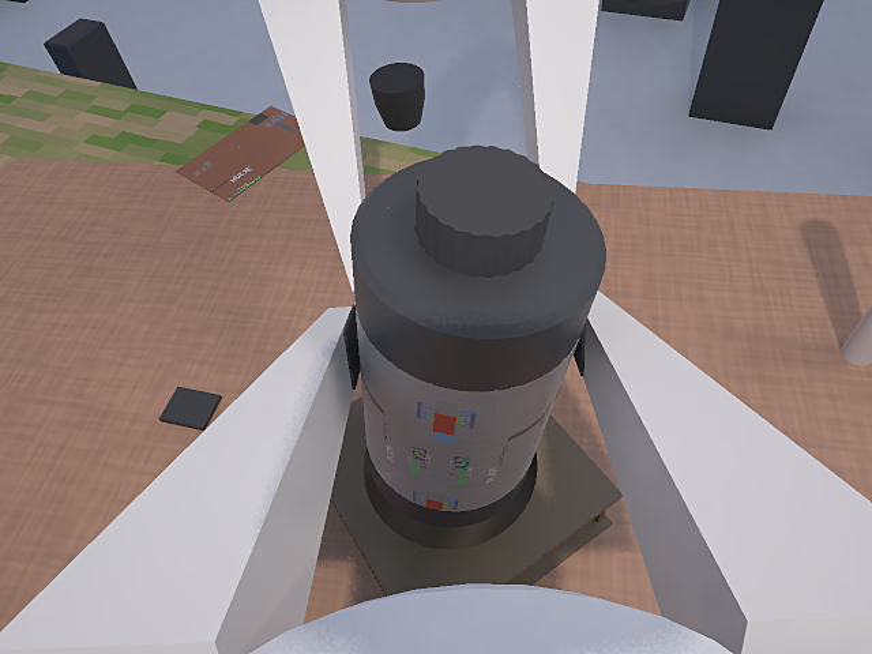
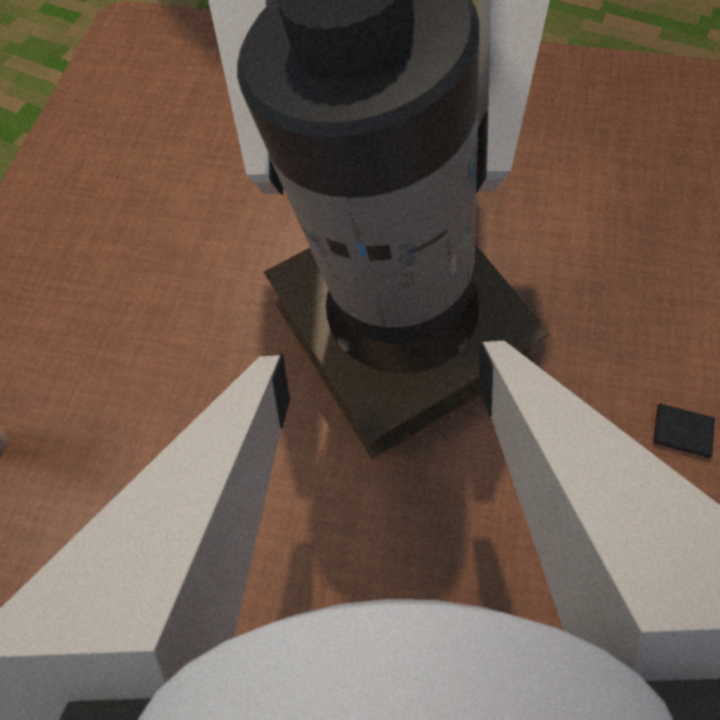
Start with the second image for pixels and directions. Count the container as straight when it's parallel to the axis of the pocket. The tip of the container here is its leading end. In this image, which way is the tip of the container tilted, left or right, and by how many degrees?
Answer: Right, 7 degrees

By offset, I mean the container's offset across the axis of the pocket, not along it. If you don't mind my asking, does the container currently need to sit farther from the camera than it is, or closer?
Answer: closer

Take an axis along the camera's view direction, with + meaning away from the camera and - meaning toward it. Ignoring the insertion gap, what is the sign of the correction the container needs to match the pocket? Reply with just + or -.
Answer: -

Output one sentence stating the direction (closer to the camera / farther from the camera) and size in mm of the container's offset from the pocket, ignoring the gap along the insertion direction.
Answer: The container is 2.1 mm farther from the camera.
